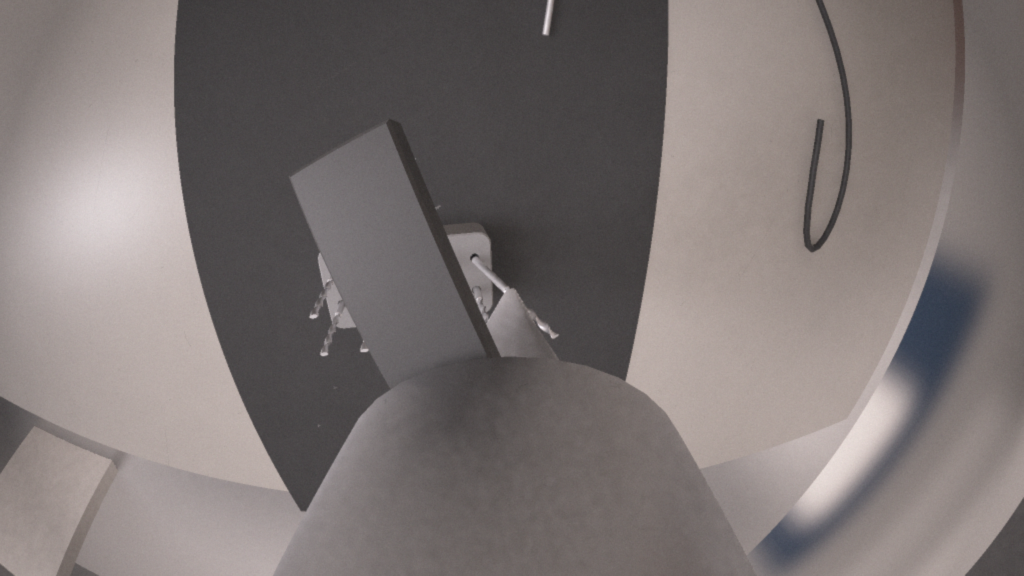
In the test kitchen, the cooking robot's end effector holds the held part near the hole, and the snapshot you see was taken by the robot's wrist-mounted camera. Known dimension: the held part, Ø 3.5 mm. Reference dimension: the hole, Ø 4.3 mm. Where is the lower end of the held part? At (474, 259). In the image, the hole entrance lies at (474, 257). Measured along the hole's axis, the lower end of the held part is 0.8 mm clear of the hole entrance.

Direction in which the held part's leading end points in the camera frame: [-0.59, -0.54, 0.60]
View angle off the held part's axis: 46°
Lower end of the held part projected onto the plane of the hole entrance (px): (474, 258)
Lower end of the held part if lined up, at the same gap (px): (475, 258)
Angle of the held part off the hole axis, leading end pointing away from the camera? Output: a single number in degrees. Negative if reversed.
-22
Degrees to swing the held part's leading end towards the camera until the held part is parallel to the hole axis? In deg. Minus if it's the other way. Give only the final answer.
-22
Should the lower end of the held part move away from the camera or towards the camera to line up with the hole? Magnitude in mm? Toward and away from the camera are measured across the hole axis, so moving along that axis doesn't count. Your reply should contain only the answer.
0 mm
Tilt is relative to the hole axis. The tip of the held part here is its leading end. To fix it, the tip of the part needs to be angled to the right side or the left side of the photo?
It needs to be angled to the right side.
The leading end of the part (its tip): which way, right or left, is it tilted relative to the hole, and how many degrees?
Left, 18°
